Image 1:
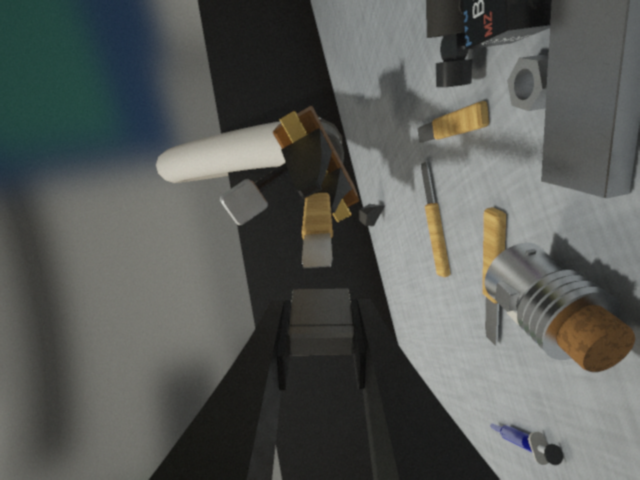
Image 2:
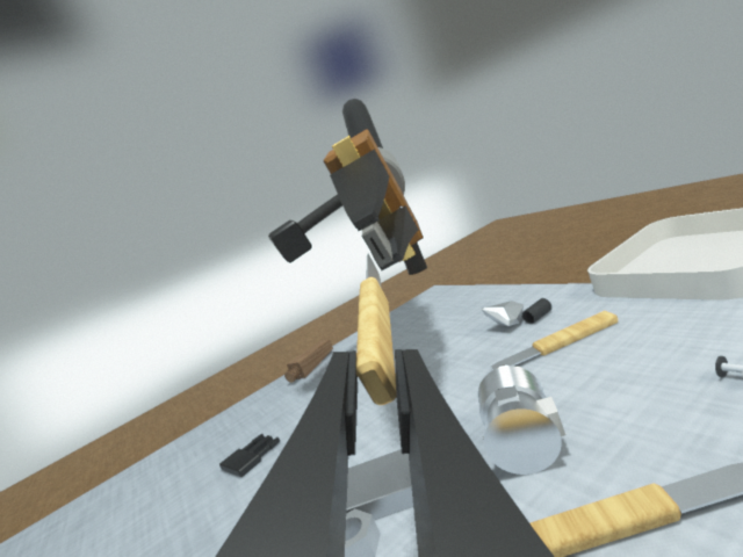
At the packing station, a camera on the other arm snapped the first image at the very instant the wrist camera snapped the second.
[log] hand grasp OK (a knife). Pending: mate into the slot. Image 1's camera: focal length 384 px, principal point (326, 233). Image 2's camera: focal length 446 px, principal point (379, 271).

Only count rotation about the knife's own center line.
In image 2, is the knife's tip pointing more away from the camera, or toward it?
Away

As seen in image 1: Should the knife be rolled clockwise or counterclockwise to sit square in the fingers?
Counterclockwise

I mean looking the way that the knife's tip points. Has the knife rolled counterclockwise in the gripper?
Yes
